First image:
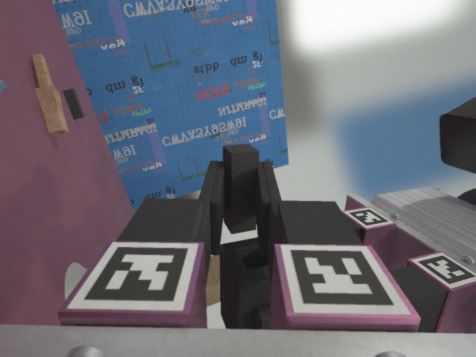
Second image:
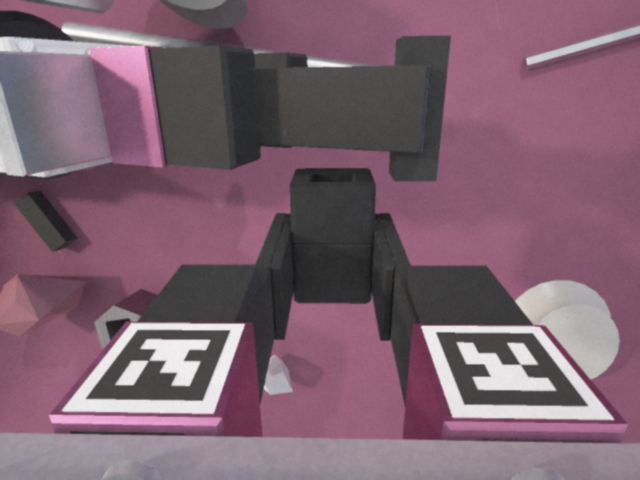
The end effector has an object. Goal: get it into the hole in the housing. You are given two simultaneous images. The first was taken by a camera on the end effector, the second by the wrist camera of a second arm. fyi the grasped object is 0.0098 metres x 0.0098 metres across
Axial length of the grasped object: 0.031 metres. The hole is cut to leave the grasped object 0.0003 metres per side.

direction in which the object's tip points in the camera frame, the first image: [-0.01, 0.93, 0.37]
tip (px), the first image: (239, 225)
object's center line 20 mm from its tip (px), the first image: (240, 177)
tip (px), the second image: (411, 176)
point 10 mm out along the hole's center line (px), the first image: (257, 229)
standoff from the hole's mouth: 0.2 mm

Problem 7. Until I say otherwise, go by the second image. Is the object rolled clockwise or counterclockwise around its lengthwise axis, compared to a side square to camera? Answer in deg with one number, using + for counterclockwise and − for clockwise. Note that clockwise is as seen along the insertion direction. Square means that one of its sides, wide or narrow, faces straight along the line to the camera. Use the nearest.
+12
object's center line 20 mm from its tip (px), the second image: (418, 90)
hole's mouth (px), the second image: (332, 176)

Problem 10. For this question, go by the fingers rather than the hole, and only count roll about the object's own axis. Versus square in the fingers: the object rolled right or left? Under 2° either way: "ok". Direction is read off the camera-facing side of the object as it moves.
right
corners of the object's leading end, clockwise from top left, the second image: (388, 172), (426, 172), (436, 181), (394, 181)
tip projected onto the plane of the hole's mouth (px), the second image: (411, 177)
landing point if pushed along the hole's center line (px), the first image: (239, 225)
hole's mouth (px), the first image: (256, 255)
